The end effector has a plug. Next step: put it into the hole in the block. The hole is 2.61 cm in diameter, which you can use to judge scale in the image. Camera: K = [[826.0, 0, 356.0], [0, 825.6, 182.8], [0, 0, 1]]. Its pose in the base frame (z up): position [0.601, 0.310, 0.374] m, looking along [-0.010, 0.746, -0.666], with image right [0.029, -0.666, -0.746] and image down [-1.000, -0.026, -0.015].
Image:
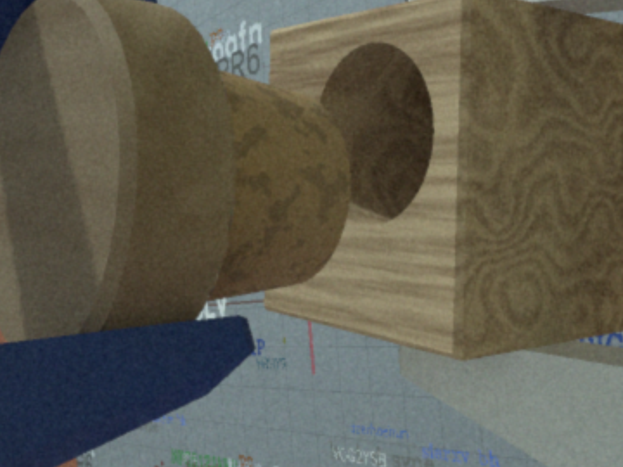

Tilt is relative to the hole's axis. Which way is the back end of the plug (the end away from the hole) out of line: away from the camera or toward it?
Toward it
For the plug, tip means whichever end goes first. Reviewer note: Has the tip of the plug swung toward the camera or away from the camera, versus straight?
The tip has swung 2.7° away from the camera.
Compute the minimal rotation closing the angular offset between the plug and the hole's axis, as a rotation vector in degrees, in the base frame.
[-3, -2, 0]
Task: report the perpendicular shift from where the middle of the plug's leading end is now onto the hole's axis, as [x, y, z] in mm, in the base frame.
[7.6, 11.3, -0.4]
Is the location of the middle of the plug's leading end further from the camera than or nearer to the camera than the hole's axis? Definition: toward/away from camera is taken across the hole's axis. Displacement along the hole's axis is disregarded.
nearer
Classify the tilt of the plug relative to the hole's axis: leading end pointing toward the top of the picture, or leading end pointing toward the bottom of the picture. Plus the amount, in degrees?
2.1 degrees down
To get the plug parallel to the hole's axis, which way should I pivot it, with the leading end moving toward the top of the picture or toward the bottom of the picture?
up
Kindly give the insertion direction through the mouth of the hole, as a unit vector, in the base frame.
[0.01, -0.04, -1.00]
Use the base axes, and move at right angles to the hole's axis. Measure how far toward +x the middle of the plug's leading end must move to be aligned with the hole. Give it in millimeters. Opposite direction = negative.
7.6
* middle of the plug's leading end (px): [286, 189]
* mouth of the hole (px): [369, 134]
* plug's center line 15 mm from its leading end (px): [170, 183]
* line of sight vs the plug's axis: 52.5 degrees
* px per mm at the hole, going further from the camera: 4.6
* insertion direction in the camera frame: [0.77, 0.01, 0.64]
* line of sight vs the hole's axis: 49.7 degrees
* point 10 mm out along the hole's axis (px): [312, 130]
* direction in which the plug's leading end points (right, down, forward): [0.74, 0.04, 0.67]
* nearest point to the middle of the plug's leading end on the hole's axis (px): [236, 125]
